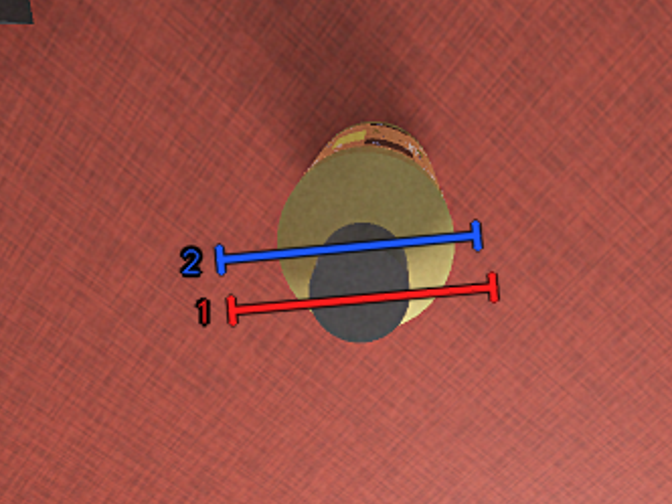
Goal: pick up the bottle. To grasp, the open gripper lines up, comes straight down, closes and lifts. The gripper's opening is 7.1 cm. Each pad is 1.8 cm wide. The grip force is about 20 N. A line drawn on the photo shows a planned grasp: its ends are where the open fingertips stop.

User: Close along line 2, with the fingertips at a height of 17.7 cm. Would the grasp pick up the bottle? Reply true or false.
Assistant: true
